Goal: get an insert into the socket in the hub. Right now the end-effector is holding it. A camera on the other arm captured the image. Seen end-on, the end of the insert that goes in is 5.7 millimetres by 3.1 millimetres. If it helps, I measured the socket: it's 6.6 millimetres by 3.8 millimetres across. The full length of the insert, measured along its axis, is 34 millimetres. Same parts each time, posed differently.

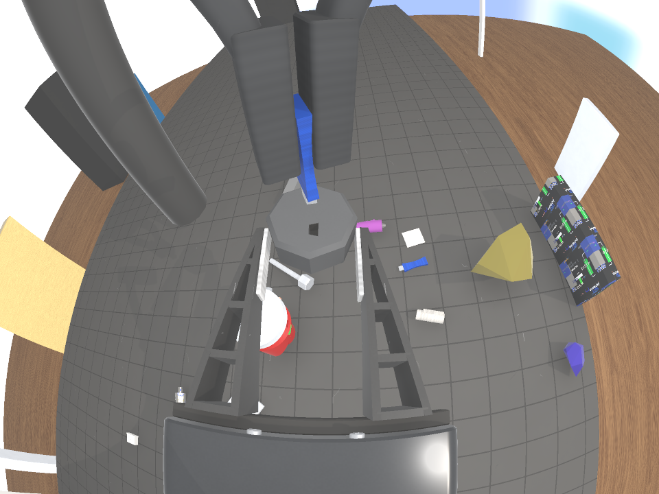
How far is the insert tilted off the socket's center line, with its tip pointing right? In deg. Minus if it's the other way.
+1.6
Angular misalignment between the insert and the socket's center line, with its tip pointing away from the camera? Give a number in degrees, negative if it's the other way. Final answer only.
+3.3

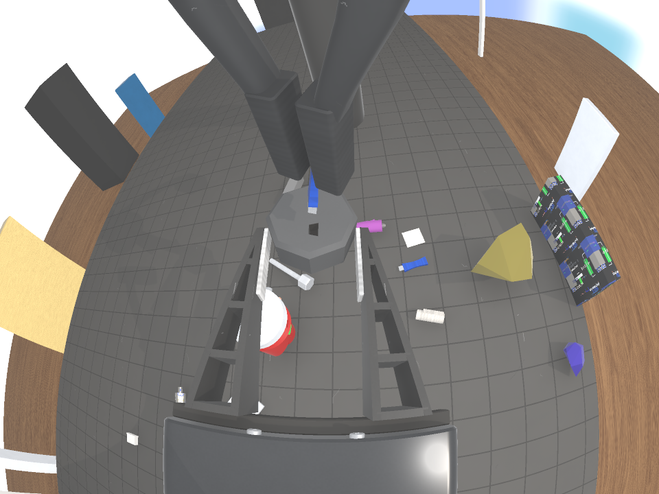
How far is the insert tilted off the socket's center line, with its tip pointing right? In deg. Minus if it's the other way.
-6.9
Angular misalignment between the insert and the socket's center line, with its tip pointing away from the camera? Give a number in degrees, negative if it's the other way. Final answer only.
-12.2

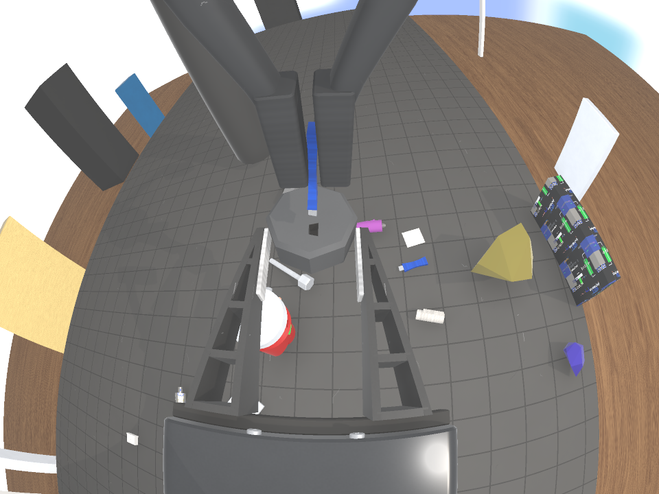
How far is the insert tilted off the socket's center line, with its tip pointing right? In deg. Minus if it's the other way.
-3.5
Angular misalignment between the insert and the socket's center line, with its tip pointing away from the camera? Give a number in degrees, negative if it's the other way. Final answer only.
-10.6

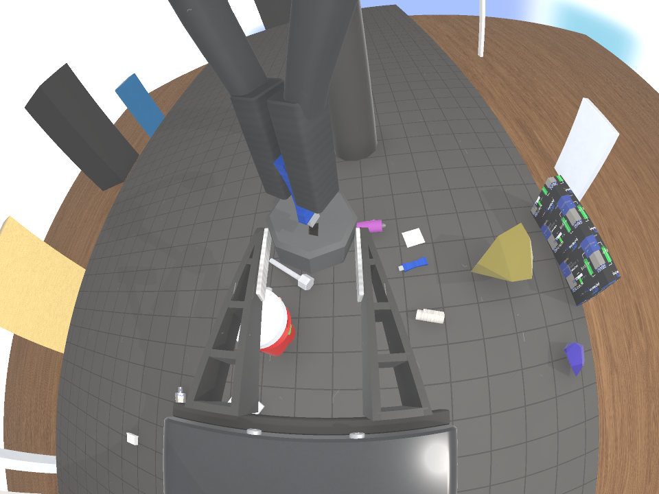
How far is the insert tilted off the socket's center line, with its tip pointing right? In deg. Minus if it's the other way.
+9.0

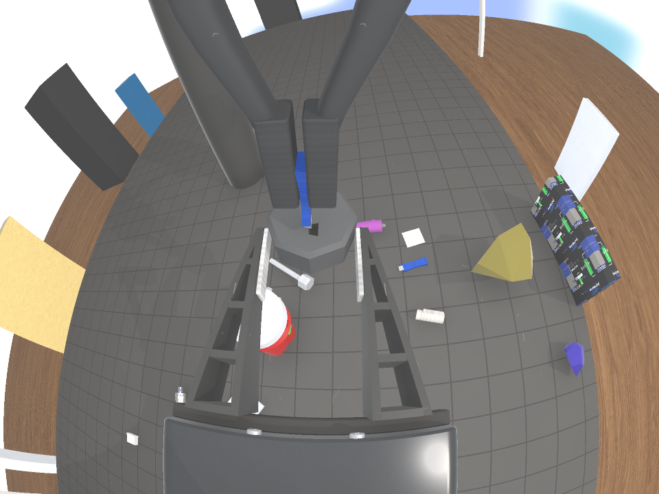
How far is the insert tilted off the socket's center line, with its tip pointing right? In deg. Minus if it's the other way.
-0.2
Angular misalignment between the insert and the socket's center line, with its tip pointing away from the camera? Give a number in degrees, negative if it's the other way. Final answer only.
+0.1
